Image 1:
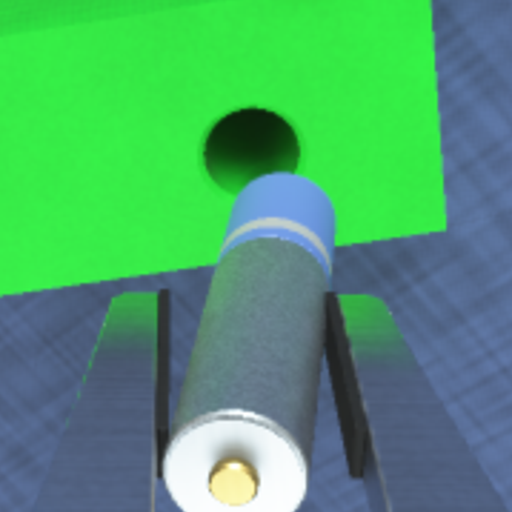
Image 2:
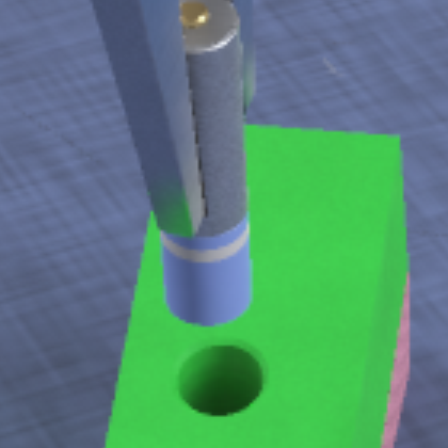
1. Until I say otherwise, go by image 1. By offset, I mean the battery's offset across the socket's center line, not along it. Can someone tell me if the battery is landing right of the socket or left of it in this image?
It's landing right of it.

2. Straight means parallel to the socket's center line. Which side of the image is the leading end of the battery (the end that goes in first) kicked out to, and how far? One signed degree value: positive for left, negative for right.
-9°

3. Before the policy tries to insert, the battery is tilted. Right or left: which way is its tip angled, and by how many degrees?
Right, 9 degrees

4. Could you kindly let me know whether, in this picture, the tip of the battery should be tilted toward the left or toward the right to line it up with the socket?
The tip should be tilted toward the left.
